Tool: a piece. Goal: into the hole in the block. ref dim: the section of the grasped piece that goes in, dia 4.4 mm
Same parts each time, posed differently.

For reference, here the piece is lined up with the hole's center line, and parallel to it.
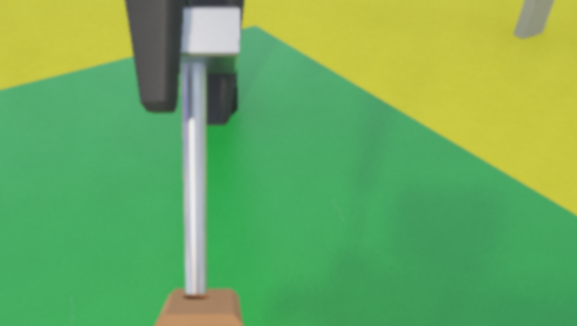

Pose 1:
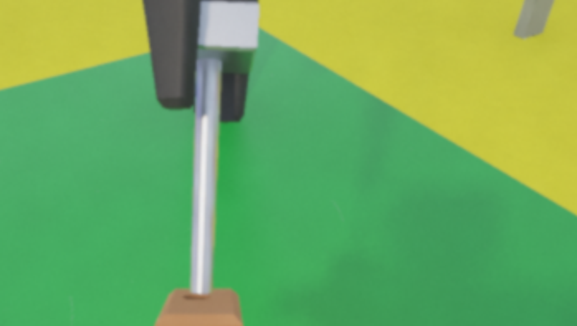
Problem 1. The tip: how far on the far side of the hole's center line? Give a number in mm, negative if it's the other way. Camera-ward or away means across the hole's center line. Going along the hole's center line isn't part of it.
-2.8
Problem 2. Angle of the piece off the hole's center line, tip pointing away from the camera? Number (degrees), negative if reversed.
-3
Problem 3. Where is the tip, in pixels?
(201, 291)
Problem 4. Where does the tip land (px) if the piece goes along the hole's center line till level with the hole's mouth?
(201, 299)

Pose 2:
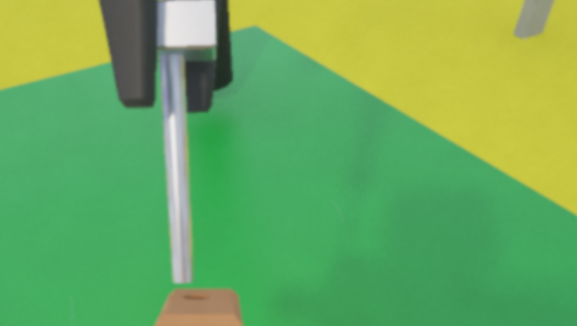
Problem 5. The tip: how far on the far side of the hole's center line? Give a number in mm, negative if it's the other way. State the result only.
3.4
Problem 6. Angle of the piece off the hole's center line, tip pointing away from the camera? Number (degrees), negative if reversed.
4
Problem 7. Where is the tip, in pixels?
(183, 280)
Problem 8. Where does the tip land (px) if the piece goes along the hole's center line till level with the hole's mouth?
(183, 293)

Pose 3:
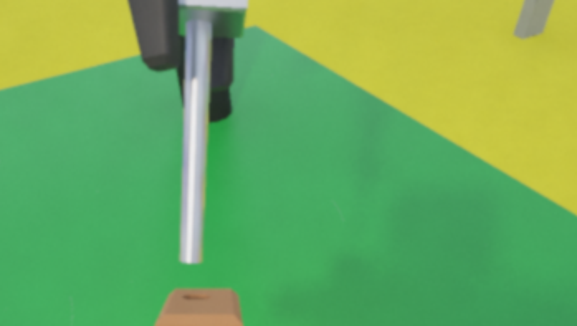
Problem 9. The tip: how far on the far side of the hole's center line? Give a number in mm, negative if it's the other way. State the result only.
-2.1
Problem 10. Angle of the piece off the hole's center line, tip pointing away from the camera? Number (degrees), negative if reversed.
-1
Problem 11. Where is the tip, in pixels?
(191, 261)
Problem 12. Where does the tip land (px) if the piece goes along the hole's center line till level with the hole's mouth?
(191, 299)

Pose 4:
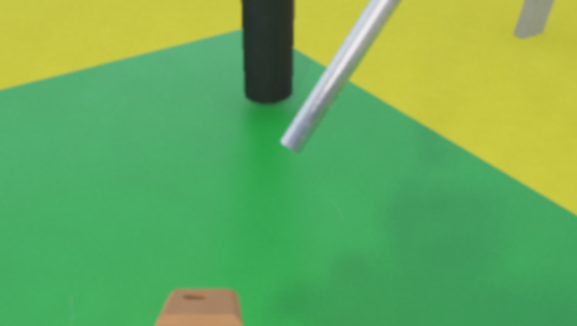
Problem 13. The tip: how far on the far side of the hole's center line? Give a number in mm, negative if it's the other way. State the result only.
2.5
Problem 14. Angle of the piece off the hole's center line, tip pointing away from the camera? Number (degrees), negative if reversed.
14
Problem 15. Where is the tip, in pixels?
(290, 147)
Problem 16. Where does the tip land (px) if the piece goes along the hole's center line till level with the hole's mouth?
(285, 295)
